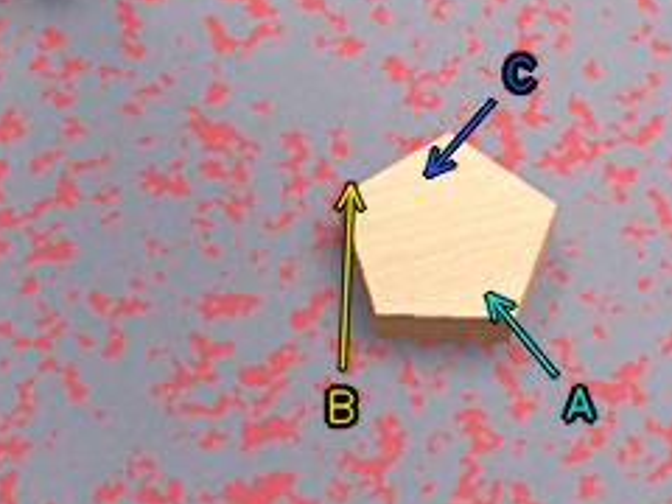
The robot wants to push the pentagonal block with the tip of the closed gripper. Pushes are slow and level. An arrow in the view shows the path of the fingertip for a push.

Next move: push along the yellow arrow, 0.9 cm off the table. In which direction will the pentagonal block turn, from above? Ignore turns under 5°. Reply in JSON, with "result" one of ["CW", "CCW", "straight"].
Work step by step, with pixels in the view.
The push goes from (342, 368) to (351, 185).
In the view, it goes mostly up.
The center of mass is at (446, 245).
The push's line passes left of the center of mass.
Pushing up, left of the center of mass, turns it clockwise.
Answer: {"result": "CW"}
